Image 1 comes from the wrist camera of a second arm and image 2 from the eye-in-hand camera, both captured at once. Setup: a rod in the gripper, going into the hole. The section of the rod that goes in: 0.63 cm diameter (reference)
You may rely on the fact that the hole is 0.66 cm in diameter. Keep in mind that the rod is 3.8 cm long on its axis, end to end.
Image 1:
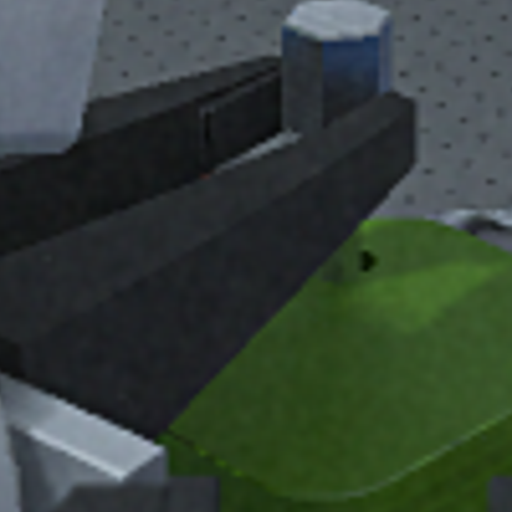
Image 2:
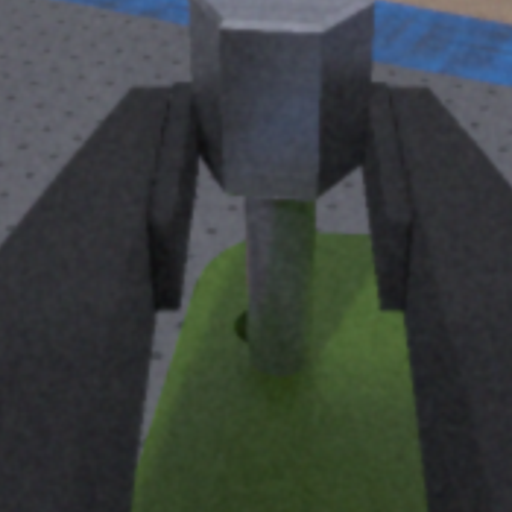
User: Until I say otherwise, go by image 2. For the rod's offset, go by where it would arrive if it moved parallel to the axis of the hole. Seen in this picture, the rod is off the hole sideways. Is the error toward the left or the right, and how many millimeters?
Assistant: Toward the right, 1.4 mm
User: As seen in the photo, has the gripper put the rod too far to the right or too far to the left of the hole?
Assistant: It has put it too far to the right.
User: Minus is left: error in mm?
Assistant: 1.4 mm
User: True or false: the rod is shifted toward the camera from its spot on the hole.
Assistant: True
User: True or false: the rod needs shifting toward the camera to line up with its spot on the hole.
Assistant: False
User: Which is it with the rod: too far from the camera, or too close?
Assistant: Too close to the camera, 5.5 mm.
